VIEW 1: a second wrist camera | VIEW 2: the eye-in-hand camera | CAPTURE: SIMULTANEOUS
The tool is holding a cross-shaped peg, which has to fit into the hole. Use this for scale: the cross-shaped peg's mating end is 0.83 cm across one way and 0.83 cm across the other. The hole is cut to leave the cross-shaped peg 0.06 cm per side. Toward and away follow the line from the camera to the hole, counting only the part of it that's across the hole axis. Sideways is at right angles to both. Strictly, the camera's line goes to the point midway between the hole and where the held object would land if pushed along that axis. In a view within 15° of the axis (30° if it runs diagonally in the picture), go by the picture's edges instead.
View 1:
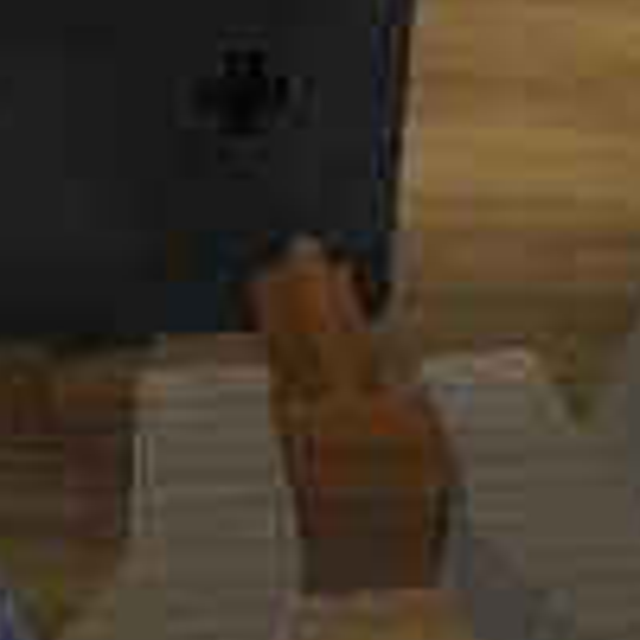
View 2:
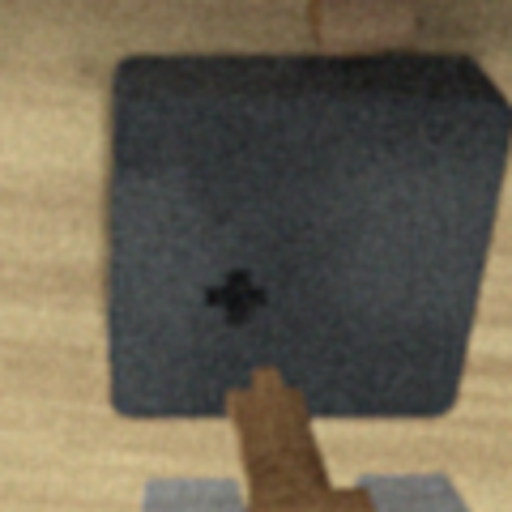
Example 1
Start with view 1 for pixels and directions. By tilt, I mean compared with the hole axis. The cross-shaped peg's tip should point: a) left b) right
a

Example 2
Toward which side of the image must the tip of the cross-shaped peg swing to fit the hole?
Left

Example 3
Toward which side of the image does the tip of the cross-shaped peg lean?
Right

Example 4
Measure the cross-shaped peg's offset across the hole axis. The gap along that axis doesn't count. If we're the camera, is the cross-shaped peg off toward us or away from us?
away from us

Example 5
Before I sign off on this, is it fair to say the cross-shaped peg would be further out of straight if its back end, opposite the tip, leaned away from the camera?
Yes

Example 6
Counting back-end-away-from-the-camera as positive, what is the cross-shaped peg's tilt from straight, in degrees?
3 degrees

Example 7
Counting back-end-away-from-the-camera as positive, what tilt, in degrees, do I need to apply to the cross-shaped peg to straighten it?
-3 degrees
